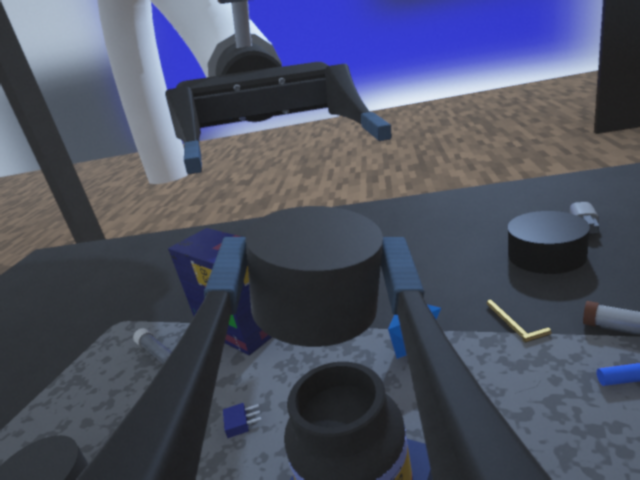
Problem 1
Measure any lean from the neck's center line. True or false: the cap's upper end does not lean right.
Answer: false
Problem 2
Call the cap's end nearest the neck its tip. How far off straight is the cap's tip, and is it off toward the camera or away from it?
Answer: 4°, away from the camera
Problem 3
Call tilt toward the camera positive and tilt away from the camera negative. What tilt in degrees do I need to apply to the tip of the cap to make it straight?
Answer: +4°
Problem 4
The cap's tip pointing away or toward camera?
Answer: away
